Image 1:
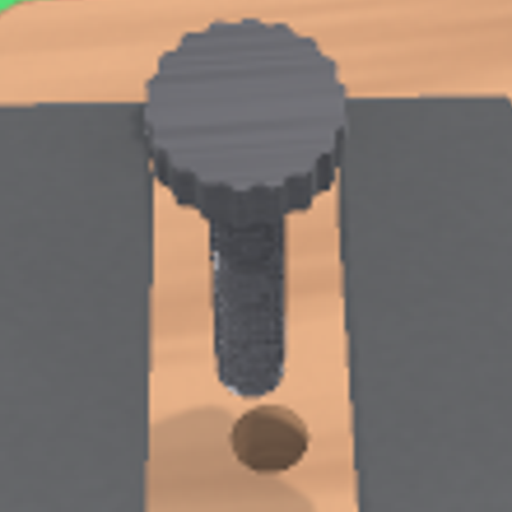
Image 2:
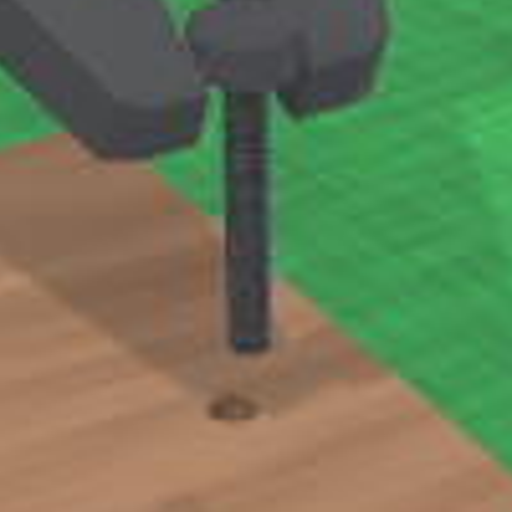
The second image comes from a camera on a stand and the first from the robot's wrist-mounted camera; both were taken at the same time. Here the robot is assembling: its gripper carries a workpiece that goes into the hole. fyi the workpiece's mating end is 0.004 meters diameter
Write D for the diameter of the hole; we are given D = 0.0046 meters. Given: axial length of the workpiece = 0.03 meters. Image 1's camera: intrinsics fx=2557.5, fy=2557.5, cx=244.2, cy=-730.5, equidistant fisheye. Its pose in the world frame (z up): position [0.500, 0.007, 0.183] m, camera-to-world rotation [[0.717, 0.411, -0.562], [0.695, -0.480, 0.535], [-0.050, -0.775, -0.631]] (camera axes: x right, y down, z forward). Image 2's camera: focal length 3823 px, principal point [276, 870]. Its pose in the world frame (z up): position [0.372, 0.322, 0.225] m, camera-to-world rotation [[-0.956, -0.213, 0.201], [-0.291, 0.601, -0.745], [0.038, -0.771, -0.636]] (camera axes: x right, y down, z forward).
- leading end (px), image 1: [250, 368]
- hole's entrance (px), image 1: [269, 438]
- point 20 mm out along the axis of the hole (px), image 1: [253, 282]
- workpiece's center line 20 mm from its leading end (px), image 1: [247, 205]
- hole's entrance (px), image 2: [232, 409]
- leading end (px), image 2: [249, 345]
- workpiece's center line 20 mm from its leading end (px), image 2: [246, 137]
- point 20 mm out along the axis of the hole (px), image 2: [239, 208]
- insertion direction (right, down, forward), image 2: [-0.04, 0.77, 0.64]
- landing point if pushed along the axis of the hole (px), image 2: [246, 414]
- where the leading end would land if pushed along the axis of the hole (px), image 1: [256, 420]
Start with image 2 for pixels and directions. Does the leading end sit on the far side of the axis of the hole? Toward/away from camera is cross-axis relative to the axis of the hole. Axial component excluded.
no
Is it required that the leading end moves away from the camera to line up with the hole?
yes
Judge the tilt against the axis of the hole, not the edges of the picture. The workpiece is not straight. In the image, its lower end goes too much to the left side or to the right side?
right
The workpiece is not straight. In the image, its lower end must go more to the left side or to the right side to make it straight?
left
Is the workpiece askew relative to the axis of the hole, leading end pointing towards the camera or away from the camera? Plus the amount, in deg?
0°
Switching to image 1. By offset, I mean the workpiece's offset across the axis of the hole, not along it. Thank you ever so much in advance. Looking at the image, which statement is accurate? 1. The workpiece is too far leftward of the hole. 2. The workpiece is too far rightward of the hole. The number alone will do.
1
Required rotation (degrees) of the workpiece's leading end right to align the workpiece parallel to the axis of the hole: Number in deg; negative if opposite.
2
